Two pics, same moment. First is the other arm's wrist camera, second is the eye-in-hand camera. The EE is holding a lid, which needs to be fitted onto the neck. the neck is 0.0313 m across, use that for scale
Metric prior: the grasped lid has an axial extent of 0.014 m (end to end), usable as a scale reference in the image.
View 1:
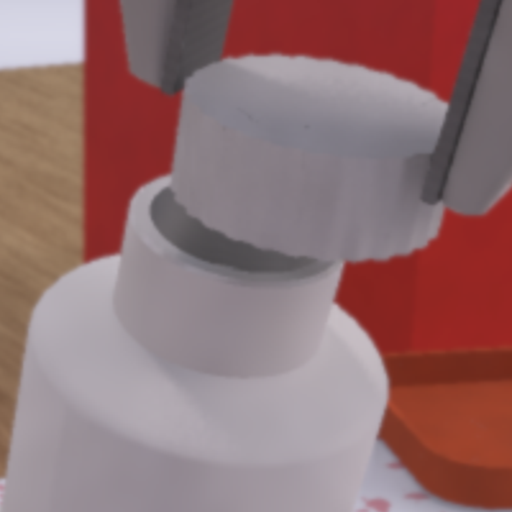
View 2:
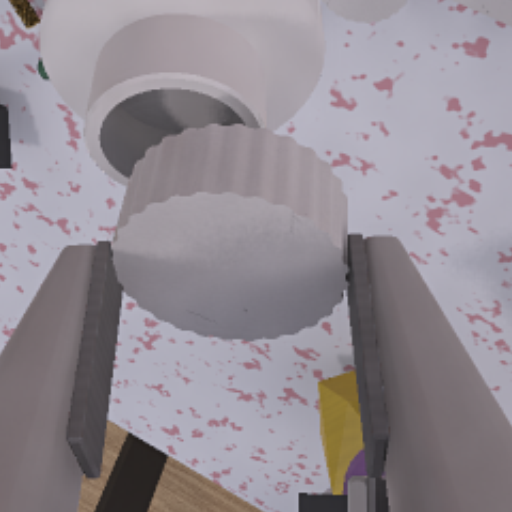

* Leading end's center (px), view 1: (304, 200)
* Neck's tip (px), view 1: (238, 223)
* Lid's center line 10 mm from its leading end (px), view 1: (317, 130)
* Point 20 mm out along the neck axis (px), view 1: (268, 96)
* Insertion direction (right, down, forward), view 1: [-0.14, 0.82, 0.55]
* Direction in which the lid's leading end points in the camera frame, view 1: [-0.10, 0.88, 0.47]
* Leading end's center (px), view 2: (236, 205)
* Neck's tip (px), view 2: (174, 143)
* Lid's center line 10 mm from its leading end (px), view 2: (230, 253)
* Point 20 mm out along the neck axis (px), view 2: (167, 239)
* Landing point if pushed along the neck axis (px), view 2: (236, 158)
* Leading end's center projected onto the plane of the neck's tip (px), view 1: (287, 263)
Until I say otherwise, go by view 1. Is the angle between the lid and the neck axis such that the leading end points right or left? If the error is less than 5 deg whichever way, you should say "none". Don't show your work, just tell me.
none
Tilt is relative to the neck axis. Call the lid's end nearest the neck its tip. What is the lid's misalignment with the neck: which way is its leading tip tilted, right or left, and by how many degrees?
Right, 3 degrees
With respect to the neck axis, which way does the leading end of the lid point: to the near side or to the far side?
Near side
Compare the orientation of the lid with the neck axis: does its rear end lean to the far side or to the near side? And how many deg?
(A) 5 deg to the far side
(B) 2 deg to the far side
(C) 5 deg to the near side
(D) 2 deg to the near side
A
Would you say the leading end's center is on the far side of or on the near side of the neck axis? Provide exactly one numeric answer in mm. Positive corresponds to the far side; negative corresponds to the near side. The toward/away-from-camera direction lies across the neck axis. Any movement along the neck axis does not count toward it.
-7.9
